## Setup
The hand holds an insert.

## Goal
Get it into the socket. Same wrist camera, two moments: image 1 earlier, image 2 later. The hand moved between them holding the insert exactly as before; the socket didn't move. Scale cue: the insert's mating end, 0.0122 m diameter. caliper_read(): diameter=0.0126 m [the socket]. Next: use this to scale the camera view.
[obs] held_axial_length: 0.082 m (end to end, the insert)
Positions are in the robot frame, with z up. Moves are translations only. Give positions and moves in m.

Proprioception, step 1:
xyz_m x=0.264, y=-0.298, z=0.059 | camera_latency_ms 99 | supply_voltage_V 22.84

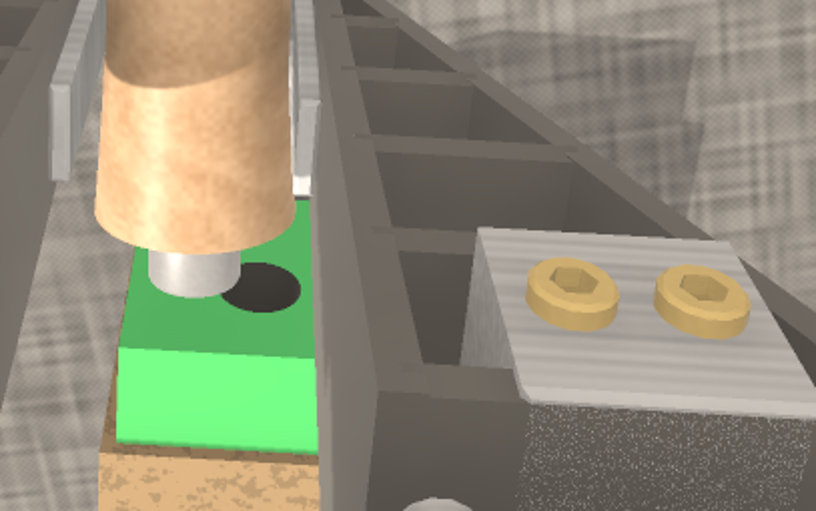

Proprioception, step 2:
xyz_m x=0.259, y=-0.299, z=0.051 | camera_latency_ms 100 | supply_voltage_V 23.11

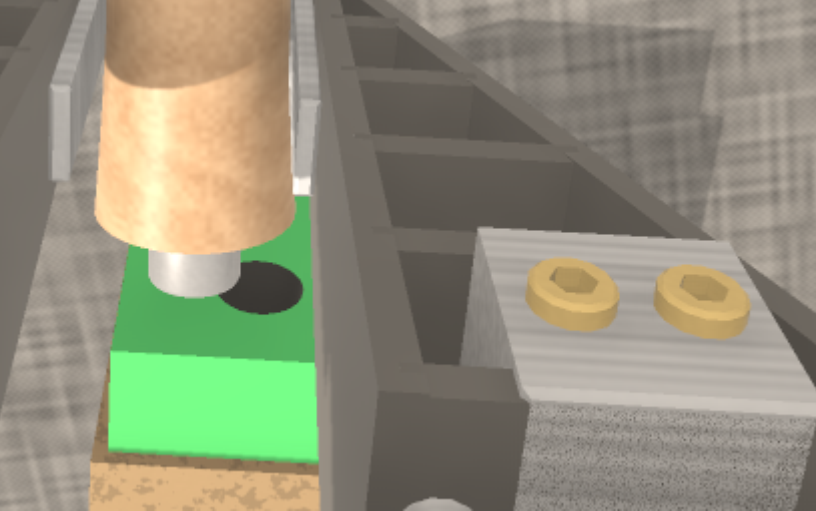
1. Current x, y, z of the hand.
x=0.259, y=-0.299, z=0.051
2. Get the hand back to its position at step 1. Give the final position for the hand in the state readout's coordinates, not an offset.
x=0.264, y=-0.298, z=0.059
